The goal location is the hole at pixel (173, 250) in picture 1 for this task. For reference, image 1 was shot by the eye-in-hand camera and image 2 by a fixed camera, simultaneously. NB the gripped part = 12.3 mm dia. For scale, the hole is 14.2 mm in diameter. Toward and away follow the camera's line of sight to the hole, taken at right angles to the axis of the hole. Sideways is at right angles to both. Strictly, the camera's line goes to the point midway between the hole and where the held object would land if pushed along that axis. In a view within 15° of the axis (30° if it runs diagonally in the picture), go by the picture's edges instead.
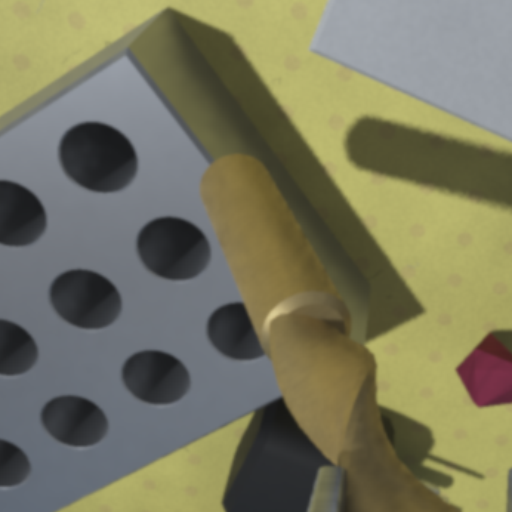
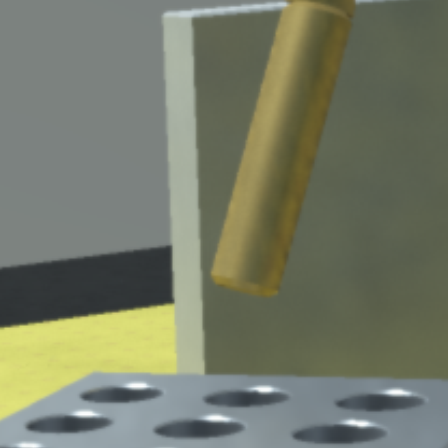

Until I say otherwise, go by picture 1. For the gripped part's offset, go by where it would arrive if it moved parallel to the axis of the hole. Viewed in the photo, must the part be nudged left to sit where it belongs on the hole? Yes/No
Yes
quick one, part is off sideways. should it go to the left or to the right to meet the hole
to the left
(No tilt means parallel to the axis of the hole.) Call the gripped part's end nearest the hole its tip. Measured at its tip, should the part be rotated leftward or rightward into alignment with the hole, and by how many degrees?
Rightward, 19°
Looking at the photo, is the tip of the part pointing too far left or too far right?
It's pointing too far left.
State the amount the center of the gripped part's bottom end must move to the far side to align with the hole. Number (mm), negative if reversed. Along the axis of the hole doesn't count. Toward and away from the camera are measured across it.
25.6
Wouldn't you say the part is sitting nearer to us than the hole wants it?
Yes
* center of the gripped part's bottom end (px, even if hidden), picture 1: [234, 184]
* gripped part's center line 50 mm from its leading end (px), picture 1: [309, 336]
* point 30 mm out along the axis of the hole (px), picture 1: [131, 333]
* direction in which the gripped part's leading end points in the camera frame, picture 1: [-0.36, -0.46, 0.81]
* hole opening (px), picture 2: [247, 397]
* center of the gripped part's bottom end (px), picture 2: [242, 290]
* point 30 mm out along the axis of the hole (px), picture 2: [242, 216]
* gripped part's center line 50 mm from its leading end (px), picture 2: [319, 9]
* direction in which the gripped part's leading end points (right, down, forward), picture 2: [-0.25, 0.96, 0.12]
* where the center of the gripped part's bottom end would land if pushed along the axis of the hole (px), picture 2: [244, 366]
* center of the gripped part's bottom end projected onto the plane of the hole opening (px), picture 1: [247, 154]
